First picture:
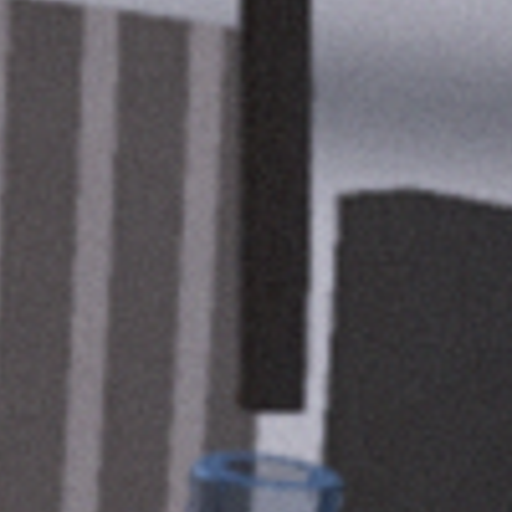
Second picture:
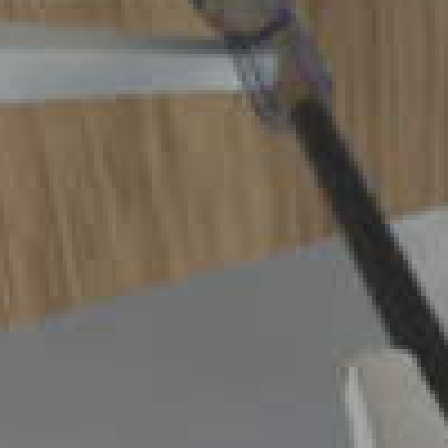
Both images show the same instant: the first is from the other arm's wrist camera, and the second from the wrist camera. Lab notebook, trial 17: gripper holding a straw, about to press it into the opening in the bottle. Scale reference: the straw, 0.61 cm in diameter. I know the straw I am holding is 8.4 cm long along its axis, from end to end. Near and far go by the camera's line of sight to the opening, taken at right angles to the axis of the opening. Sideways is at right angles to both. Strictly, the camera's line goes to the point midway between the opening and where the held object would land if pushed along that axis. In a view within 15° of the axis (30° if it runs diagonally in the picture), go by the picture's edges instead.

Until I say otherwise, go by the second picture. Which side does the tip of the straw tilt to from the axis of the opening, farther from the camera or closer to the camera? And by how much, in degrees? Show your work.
If it were straight, the straw would be seen about 31° from end-on
It's seen about 26° from end-on
Its rear end leans 31 - 26 = 5° closer to the camera, so its tip points farther from the camera
=> farther, 5°

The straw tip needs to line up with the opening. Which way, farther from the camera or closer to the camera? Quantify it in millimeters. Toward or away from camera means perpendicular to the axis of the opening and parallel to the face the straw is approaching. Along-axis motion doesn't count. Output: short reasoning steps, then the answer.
The second picture: tip at (308, 115), opening at (293, 98)
The first picture: tip at (271, 406), opening at (267, 469)
Let g be the gap along the axis, d the offset away from the second picture's camera, and s the offset to the right in the second picture
s ≈ 1.0 mm
In the second picture it looks 3.4 mm out along the axis: 0.5 g + 0.87 d = 3.4
In the first picture it looks 5.5 mm out along the axis: 0.97 g + 0.17 d + 0.15 s = 5.5
Solving: g = 5.4 mm, d = 0.8 mm
=> closer, 0.8 mm

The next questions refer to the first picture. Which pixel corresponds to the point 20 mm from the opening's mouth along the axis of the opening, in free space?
(289, 238)

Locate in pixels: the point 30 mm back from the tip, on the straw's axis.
(275, 55)

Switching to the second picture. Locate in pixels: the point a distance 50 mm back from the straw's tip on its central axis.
(386, 274)

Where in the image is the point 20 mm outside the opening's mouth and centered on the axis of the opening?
(322, 160)

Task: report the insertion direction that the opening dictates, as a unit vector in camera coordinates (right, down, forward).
[-0.13, -0.64, 0.76]

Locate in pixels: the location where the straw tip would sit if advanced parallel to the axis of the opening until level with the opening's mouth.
(301, 100)

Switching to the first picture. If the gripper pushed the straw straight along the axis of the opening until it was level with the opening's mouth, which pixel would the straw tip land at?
(265, 466)
